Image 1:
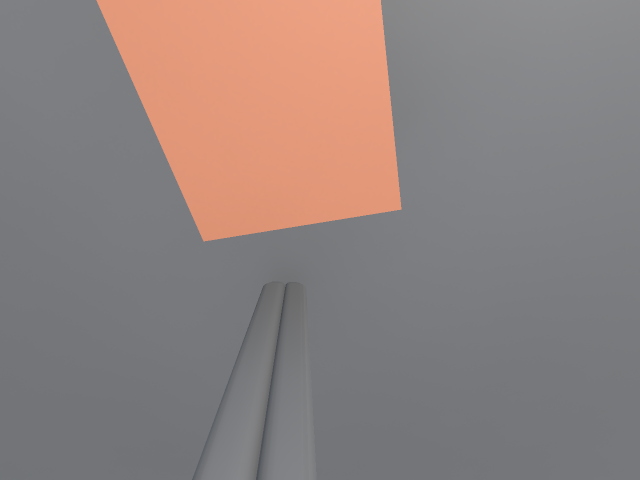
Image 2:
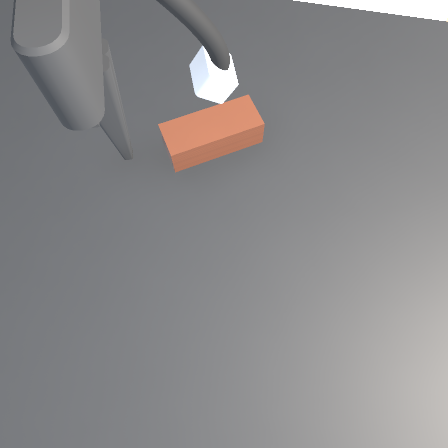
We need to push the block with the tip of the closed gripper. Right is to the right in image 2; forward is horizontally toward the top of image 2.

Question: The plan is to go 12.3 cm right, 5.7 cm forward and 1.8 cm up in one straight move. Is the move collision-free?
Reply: No
